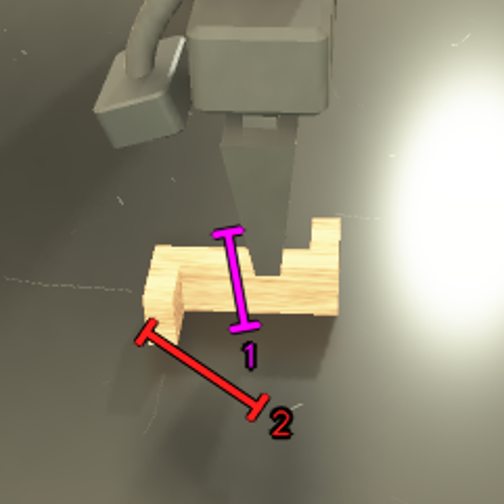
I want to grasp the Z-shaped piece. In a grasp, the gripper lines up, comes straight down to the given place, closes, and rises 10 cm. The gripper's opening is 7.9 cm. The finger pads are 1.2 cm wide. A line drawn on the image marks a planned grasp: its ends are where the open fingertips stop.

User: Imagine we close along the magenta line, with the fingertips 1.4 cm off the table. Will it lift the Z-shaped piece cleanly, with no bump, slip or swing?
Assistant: Yes
